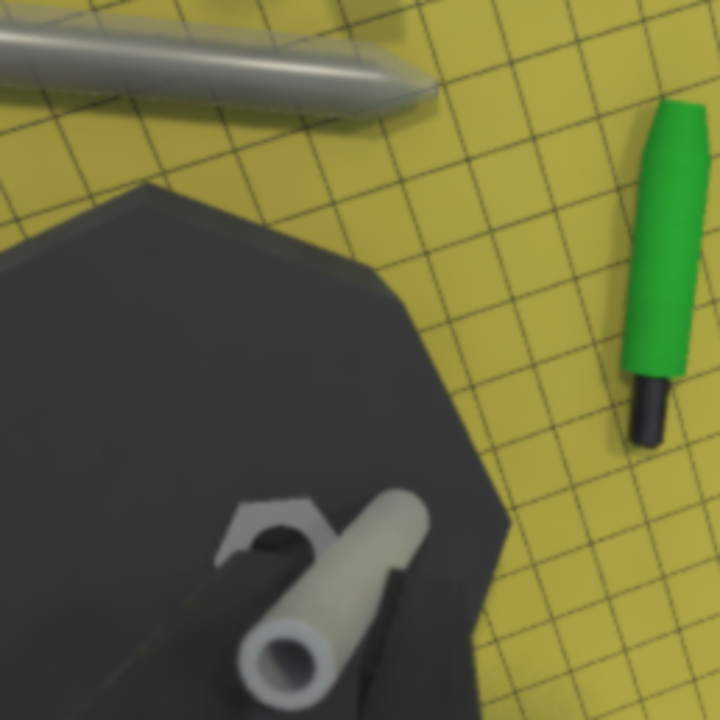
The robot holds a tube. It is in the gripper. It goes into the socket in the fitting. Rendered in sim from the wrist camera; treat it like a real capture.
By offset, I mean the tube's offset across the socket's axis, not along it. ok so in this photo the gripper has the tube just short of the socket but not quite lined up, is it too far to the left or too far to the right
too far to the right
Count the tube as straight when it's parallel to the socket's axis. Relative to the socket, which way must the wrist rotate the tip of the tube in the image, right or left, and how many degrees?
Left, 12 degrees
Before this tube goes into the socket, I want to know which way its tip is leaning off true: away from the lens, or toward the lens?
Away from the lens
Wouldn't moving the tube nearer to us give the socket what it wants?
No
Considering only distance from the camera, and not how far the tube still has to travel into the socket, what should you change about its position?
Move it farther from the camera
